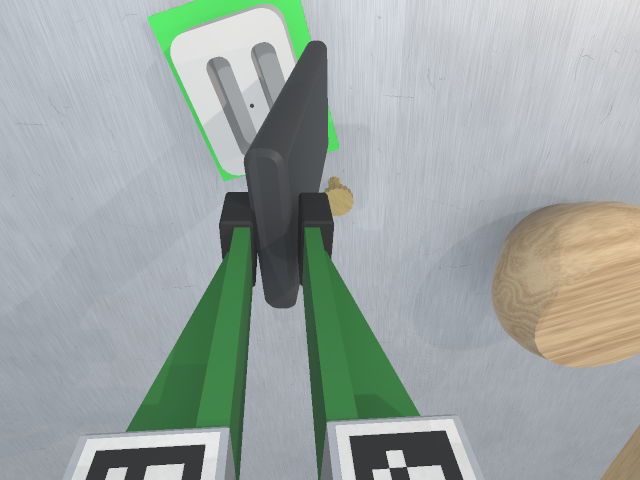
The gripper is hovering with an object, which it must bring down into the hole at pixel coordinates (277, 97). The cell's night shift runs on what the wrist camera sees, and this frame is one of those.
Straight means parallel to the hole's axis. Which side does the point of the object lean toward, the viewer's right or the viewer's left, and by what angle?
The viewer's right, 8°
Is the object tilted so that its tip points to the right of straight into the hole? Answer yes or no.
yes
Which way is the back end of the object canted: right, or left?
It's canted left.
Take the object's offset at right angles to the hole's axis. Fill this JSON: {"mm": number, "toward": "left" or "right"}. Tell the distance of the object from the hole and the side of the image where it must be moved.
{"mm": 18.8, "toward": "left"}
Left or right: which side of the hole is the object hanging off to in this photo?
right
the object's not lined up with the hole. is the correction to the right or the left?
to the left
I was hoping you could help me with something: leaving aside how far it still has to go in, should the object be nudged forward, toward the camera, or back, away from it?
back
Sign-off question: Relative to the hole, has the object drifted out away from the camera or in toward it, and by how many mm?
In toward the camera, 6.4 mm
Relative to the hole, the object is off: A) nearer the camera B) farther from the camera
A
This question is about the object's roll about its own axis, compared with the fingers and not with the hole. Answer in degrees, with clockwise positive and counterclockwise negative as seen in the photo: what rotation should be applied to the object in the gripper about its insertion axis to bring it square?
+5°
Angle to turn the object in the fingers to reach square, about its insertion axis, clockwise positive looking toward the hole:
+5°
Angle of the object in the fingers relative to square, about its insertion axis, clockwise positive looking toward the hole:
-5°
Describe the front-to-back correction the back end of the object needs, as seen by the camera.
Leaning toward the camera
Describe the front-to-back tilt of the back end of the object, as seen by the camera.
Leaning away from the camera
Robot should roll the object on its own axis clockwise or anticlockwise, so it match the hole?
anticlockwise
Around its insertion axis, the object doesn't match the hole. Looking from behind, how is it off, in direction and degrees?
Clockwise by 14°
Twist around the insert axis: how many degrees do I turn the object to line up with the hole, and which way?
14°, counterclockwise
